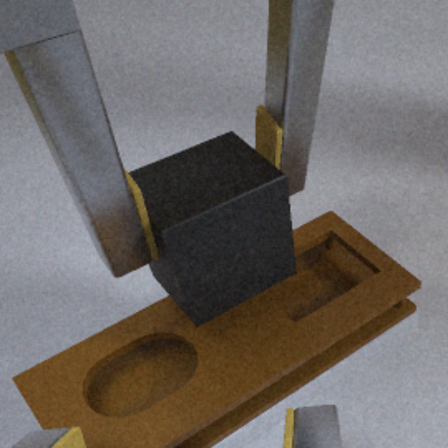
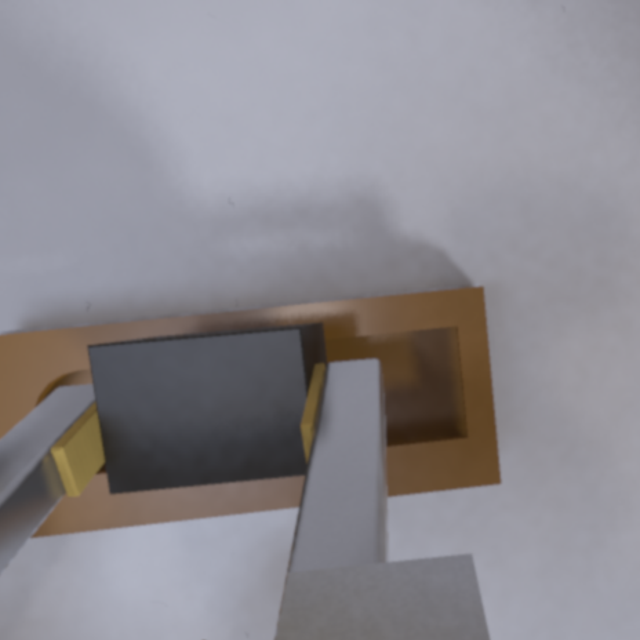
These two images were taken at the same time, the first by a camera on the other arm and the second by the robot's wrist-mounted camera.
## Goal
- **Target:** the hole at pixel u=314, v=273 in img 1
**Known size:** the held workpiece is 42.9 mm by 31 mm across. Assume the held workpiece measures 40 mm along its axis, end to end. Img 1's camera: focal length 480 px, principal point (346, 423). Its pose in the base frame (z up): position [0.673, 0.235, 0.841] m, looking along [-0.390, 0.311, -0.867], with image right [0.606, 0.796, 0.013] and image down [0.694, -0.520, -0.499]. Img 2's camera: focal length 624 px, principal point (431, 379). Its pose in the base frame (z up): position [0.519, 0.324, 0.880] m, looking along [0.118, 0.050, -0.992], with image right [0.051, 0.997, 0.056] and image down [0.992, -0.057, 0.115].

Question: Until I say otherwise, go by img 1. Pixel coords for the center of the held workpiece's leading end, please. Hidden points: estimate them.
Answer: (226, 276)
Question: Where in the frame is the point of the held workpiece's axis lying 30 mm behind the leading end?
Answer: (207, 204)
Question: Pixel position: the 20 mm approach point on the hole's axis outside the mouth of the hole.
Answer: (312, 233)
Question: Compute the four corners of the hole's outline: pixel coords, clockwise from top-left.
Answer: (247, 275), (331, 230), (381, 270), (295, 322)
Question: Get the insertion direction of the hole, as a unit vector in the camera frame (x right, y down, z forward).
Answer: [-0.01, 0.50, 0.87]
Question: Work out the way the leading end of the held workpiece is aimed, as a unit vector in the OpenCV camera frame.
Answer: [-0.02, 0.50, 0.87]
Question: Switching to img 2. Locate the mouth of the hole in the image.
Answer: (386, 390)
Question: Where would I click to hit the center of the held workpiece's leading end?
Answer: (248, 387)
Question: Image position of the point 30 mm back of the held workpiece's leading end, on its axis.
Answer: (217, 404)
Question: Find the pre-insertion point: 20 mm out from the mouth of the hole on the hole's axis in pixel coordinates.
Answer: (385, 400)
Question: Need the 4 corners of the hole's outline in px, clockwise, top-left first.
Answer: (302, 342), (457, 326), (468, 437), (316, 454)
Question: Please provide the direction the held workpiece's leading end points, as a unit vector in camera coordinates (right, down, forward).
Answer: [-0.06, -0.12, 0.99]
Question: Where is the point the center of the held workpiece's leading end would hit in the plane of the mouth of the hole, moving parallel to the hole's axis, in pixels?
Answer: (260, 380)
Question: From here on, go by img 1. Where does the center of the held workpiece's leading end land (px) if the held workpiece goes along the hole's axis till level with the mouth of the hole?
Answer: (233, 304)
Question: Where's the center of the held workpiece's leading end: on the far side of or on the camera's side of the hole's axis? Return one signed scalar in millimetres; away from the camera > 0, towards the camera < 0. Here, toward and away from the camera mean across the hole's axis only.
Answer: -12
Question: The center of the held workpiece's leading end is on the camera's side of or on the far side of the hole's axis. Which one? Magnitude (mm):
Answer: camera's side, 12 mm
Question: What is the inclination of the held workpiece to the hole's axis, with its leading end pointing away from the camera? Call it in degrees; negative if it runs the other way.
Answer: 0
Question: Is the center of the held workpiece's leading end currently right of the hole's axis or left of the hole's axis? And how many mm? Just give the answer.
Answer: left, 35 mm
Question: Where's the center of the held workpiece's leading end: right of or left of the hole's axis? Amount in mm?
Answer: left, 35 mm
